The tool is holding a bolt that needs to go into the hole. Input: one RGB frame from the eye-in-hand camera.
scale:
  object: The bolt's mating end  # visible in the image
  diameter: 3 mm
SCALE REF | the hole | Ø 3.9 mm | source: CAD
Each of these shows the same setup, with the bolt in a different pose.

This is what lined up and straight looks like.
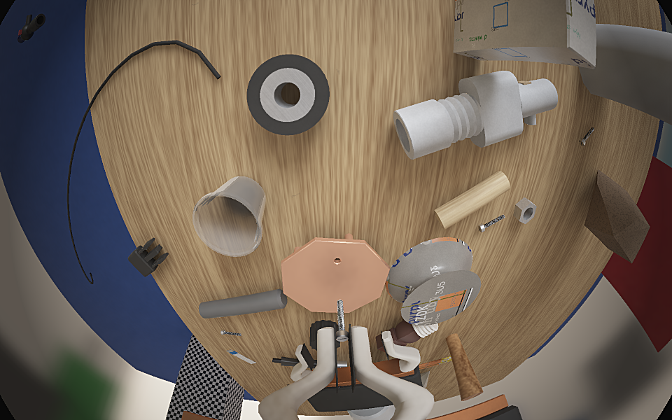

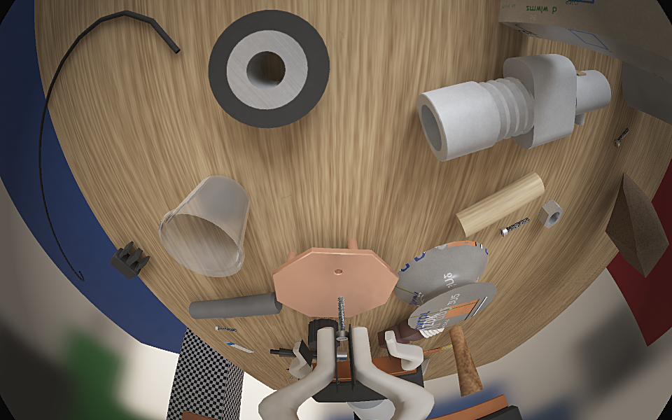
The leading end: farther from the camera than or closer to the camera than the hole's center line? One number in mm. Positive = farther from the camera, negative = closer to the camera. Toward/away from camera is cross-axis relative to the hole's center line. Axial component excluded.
6.1

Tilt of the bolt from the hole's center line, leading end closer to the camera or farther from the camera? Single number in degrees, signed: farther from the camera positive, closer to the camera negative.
0
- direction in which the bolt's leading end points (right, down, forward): [-0.01, -0.63, 0.78]

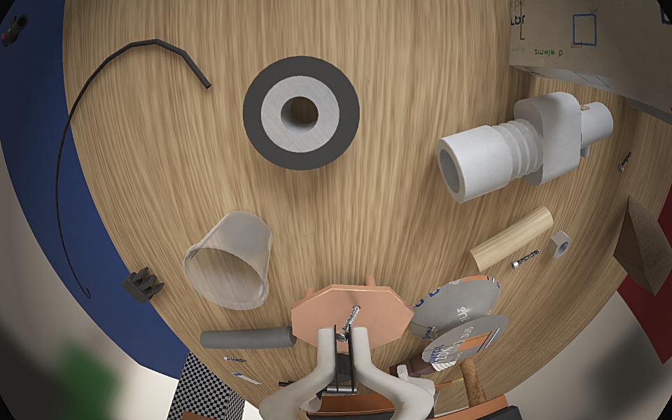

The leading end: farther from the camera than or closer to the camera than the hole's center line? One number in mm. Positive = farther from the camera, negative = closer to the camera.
-1.3

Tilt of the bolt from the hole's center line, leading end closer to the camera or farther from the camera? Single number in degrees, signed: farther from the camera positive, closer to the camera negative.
14
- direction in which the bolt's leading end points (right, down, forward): [0.40, -0.30, 0.87]

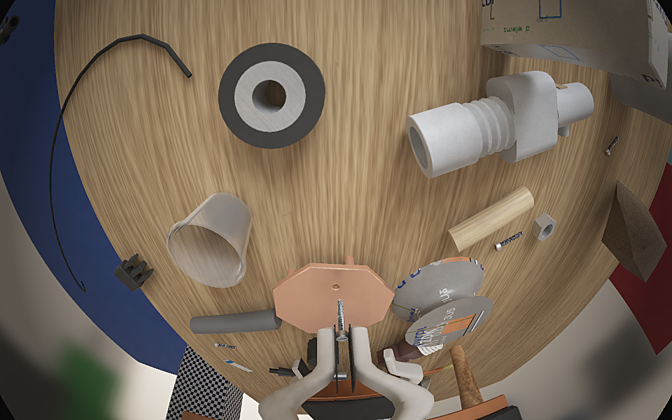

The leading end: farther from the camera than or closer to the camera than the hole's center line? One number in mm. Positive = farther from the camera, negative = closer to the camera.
0.8

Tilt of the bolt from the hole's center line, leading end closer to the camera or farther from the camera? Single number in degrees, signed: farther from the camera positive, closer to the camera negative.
2
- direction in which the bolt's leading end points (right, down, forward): [-0.04, -0.51, 0.86]

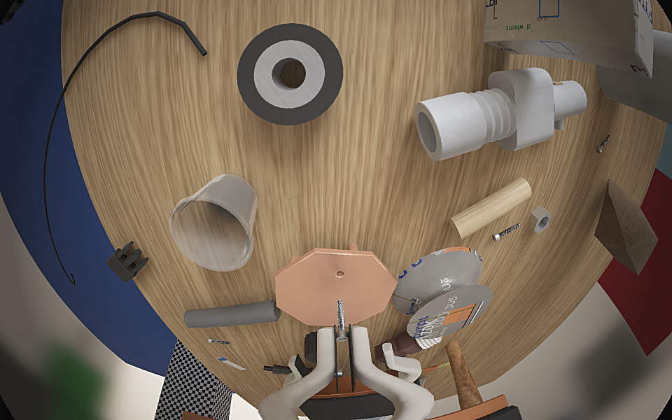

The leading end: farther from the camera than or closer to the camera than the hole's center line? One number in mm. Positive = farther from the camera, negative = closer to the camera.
6.8

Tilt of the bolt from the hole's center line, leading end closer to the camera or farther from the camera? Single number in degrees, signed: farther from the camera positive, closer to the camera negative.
2
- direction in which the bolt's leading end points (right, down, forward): [-0.04, -0.51, 0.86]

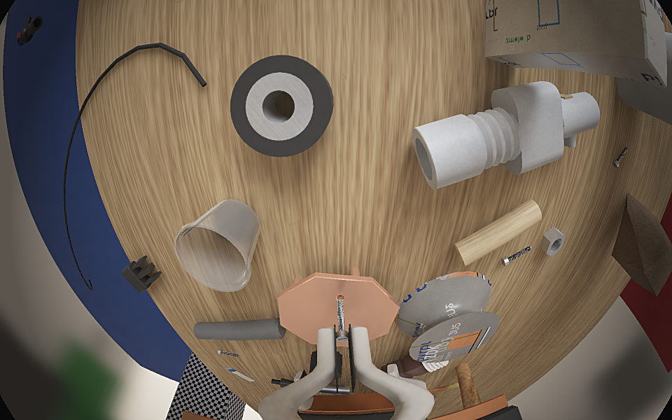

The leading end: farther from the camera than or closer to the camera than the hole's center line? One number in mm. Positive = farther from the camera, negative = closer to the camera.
-2.7

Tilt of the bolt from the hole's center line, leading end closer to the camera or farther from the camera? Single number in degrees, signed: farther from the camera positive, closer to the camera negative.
-2
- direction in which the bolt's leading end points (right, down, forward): [-0.04, -0.51, 0.86]

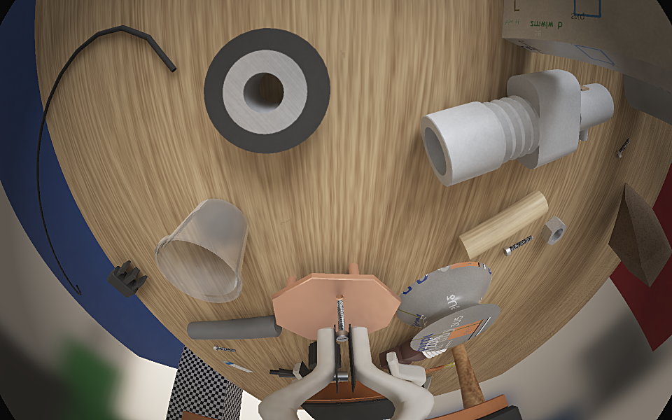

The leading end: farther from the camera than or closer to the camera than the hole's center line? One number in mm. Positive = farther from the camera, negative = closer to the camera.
3.3

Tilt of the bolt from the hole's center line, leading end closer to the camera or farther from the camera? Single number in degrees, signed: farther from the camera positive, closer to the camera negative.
5
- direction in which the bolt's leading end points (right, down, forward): [-0.04, -0.51, 0.86]

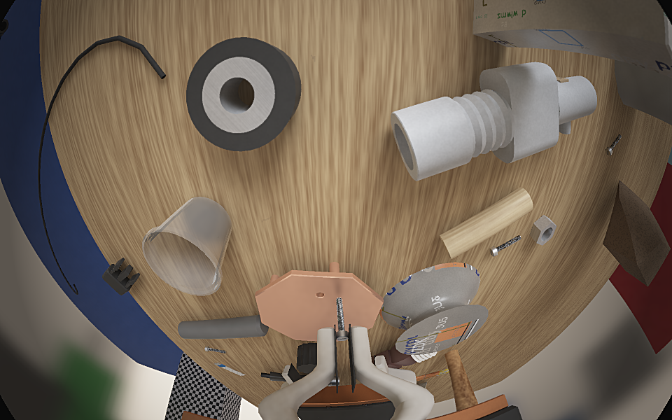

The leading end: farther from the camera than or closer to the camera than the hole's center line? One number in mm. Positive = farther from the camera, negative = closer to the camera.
0.8

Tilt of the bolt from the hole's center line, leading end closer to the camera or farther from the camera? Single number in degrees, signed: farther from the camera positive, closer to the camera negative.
-4
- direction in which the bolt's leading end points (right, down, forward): [-0.06, -0.60, 0.80]
